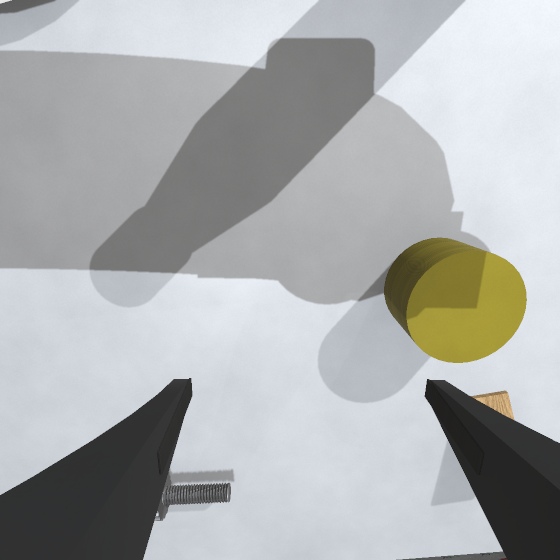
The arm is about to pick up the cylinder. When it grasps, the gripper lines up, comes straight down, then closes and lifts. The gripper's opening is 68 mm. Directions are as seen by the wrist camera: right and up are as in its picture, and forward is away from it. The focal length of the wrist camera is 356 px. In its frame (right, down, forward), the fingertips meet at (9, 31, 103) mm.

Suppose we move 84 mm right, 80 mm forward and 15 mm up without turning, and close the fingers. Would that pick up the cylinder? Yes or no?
Yes

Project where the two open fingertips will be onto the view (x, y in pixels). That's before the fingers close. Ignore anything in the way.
(394, 311) and (525, 312)

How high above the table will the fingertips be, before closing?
35 mm
